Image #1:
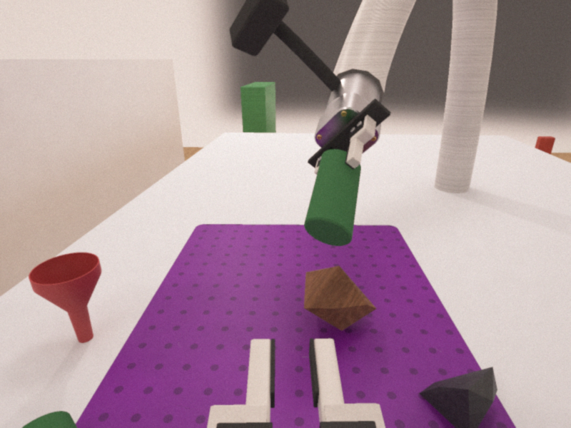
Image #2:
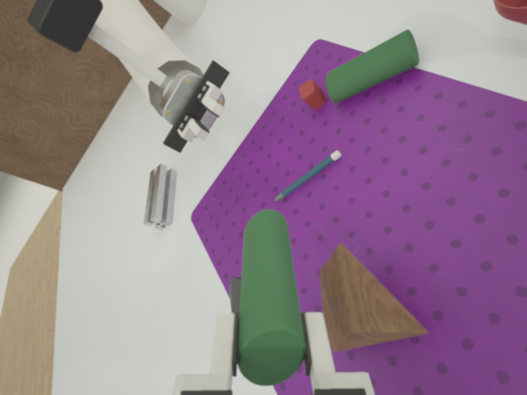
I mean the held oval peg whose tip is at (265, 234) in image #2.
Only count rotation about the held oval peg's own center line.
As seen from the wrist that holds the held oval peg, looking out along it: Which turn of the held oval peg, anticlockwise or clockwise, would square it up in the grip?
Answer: anticlockwise
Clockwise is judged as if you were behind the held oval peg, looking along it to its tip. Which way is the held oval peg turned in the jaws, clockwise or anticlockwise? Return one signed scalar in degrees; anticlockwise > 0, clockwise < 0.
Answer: -11
